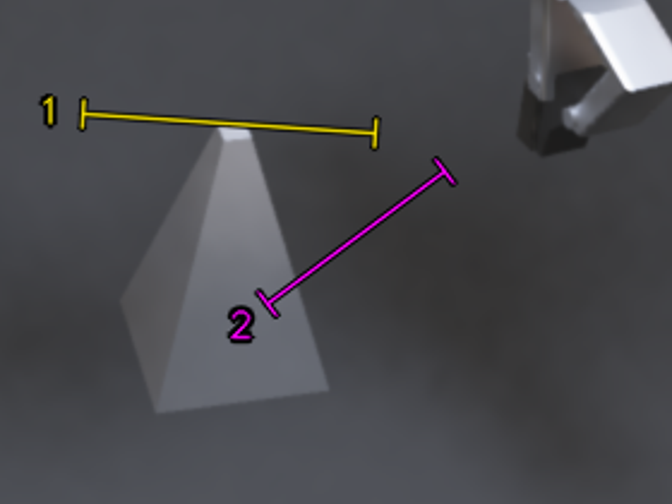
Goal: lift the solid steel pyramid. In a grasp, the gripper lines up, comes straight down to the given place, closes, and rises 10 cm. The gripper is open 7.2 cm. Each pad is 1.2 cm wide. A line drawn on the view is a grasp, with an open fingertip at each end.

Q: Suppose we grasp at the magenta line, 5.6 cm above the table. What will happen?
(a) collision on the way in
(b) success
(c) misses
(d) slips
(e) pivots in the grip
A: c
